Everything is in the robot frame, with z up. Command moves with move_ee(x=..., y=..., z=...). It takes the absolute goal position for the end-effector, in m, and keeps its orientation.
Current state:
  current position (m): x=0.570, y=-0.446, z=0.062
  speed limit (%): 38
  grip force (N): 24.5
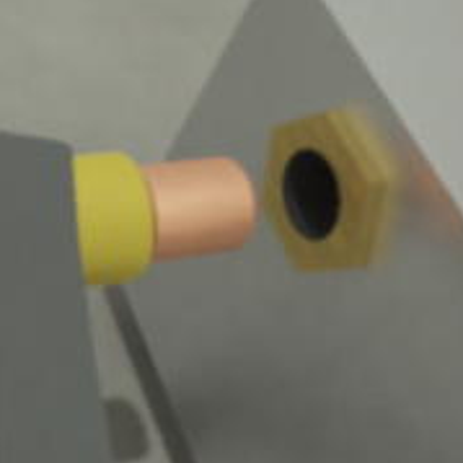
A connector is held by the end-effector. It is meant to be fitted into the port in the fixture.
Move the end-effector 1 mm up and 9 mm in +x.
move_ee(x=0.579, y=-0.446, z=0.063)
